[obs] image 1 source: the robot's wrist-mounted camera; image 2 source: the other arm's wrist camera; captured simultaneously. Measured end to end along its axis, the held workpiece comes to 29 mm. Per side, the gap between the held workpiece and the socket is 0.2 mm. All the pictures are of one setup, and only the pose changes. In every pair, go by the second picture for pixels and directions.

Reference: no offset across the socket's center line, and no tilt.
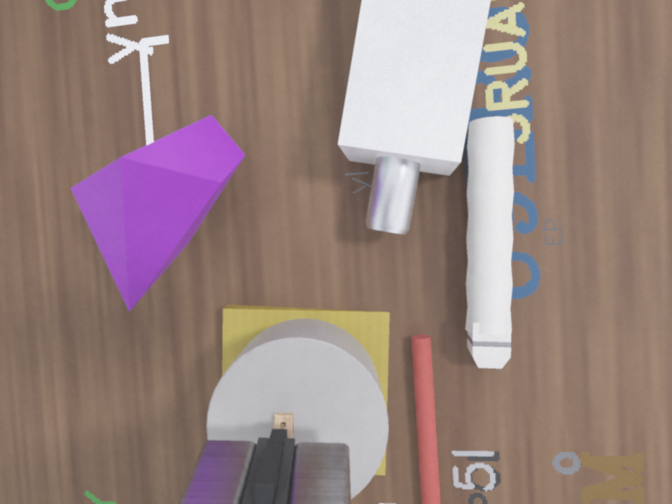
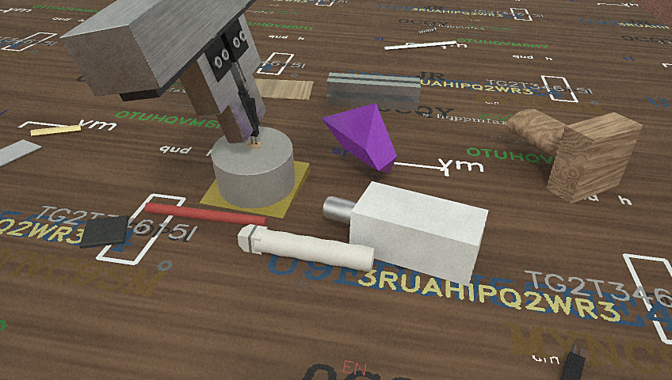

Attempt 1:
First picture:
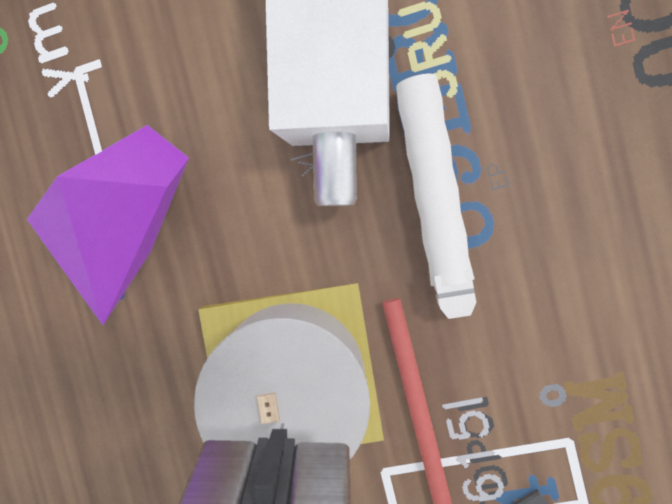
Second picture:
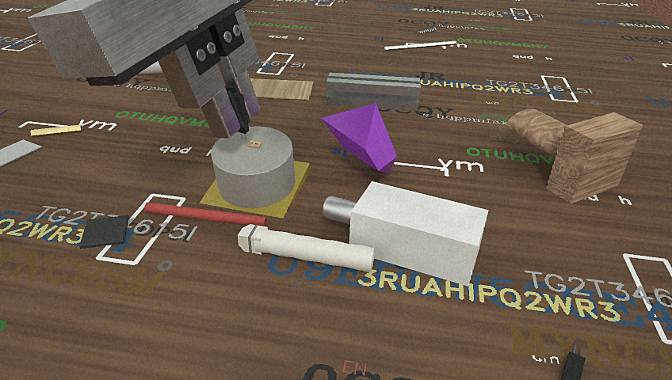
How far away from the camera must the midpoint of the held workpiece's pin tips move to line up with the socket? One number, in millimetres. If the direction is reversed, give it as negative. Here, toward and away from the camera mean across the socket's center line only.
1.6
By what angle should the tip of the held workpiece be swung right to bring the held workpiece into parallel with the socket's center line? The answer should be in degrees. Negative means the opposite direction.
-1
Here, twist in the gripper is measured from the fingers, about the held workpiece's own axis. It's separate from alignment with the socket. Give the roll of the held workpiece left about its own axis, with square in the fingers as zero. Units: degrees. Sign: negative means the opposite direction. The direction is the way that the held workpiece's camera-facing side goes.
0
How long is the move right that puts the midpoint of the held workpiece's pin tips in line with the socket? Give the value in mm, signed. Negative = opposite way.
5.2
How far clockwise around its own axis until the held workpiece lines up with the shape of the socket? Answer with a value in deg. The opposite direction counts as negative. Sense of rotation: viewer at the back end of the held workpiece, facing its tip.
-11
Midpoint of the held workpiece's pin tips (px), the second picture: (244, 139)
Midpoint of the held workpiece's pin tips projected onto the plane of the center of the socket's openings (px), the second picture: (245, 146)
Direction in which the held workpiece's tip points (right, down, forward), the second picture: [0.02, 0.75, 0.66]

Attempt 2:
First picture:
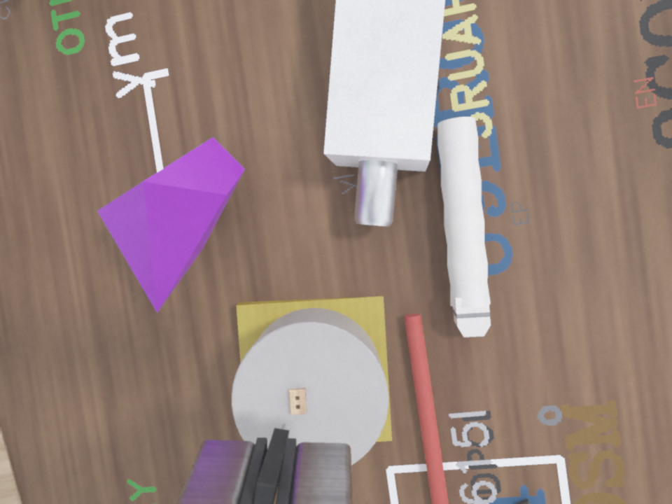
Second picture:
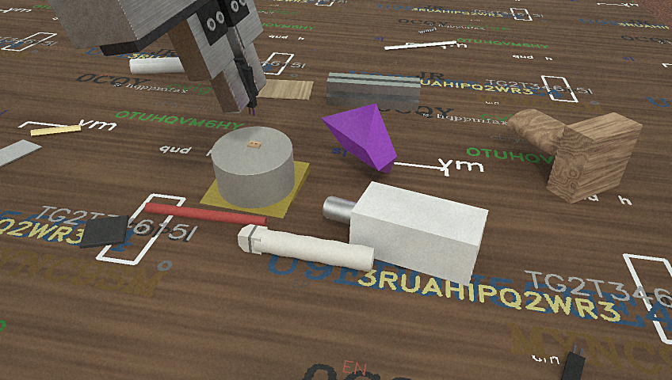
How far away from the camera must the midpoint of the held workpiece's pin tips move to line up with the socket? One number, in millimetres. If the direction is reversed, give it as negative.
-1.6
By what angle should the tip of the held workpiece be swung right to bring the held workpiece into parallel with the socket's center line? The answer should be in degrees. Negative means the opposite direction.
0
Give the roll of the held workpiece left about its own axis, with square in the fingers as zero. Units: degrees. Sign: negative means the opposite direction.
8
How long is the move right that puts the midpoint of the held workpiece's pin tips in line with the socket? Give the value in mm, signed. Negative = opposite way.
-1.0
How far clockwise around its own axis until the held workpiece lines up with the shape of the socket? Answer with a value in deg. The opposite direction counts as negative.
-13
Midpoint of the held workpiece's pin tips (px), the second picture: (252, 114)
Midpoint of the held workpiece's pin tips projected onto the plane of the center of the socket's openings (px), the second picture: (255, 141)
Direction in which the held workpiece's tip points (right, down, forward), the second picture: [0.01, 0.75, 0.66]

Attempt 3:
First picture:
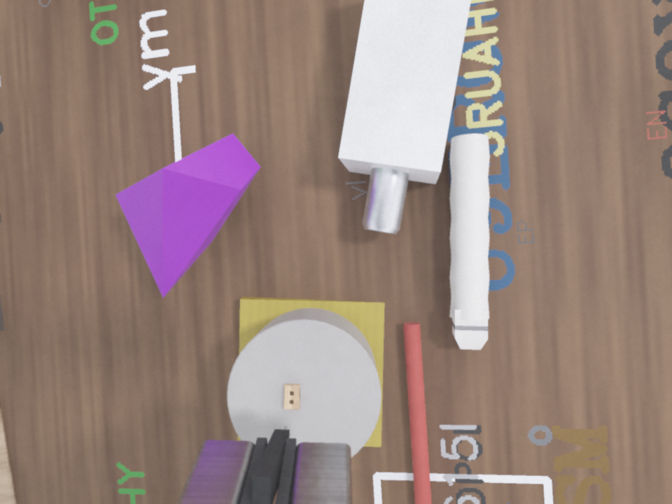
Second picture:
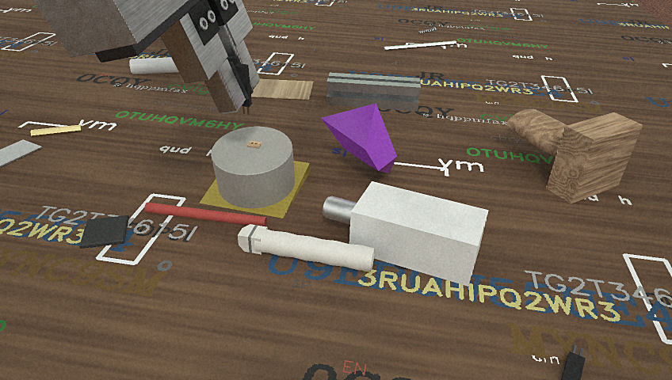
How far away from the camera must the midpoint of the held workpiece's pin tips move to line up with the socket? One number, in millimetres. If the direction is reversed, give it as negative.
0.3
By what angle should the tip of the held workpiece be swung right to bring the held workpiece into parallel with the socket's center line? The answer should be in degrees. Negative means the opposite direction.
2
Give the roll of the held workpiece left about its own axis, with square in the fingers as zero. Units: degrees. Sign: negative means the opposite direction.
0
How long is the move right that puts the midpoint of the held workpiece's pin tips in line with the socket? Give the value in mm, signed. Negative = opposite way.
2.0
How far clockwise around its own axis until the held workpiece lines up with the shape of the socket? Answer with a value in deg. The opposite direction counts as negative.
0
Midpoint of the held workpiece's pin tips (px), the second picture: (246, 114)
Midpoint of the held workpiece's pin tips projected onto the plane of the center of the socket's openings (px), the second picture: (250, 143)
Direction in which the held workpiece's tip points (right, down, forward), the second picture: [-0.03, 0.76, 0.65]

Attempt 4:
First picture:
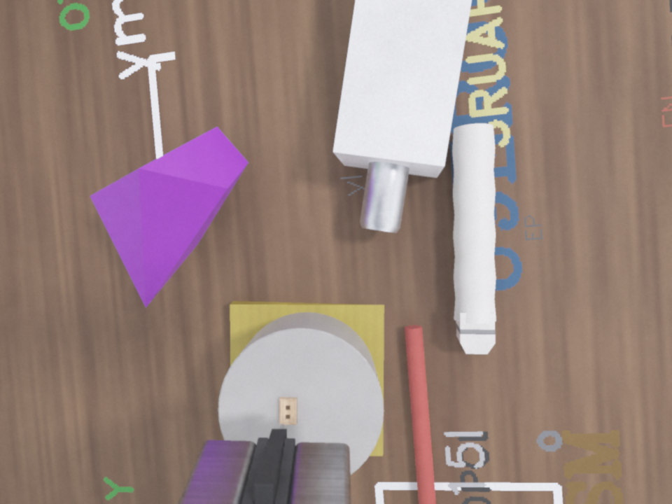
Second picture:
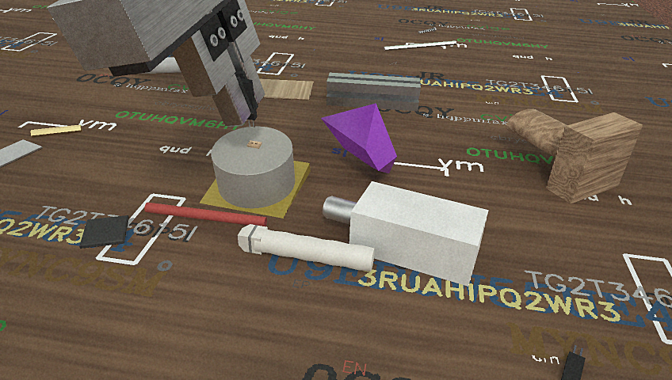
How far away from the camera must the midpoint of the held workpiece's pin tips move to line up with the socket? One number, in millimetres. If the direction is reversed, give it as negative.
0.1
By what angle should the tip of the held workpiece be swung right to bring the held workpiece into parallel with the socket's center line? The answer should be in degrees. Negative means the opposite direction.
0
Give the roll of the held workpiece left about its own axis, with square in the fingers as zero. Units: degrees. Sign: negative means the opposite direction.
-1
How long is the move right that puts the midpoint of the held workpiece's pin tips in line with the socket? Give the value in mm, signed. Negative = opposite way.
-0.1
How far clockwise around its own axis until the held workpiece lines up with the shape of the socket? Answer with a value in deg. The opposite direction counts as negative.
0
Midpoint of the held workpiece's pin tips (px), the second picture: (252, 126)
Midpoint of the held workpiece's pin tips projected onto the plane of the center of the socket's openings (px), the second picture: (254, 143)
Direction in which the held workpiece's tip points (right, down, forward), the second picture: [0.01, 0.75, 0.66]
